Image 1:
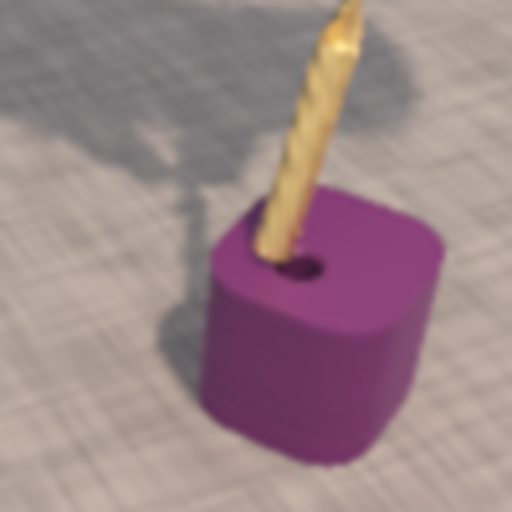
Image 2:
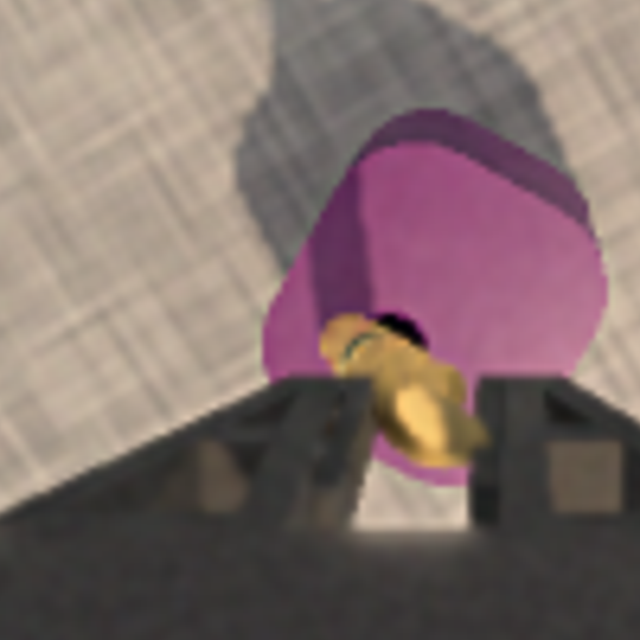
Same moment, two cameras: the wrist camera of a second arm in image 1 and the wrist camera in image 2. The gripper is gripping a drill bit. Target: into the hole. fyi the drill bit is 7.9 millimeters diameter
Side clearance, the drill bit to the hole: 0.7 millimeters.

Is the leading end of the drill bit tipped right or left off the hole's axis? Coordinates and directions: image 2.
left
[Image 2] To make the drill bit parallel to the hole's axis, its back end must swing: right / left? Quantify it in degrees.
5° left
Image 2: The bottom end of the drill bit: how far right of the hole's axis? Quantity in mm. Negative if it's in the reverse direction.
-5.3
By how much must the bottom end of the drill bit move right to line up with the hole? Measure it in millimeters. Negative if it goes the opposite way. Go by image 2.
5.3
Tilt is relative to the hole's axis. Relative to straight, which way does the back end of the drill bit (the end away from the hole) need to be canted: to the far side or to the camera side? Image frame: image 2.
Far side
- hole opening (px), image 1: (298, 264)
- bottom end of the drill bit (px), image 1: (272, 255)
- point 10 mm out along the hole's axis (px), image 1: (305, 223)
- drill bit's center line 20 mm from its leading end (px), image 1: (301, 161)
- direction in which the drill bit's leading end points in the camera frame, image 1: [-0.19, 0.84, 0.51]
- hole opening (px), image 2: (389, 349)
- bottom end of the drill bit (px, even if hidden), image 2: (349, 343)
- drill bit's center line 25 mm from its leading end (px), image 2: (364, 355)
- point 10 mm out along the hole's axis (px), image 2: (383, 370)
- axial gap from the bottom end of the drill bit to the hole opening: 1.0 mm
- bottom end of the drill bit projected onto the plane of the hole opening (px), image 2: (350, 341)
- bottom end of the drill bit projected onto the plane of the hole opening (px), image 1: (271, 259)
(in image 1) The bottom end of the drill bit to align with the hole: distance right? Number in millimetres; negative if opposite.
5.4
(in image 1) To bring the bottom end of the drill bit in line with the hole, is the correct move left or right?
right
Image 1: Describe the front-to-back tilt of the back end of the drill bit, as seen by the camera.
Leaning away from the camera
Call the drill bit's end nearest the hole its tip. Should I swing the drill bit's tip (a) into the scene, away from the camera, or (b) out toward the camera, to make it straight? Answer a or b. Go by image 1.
a
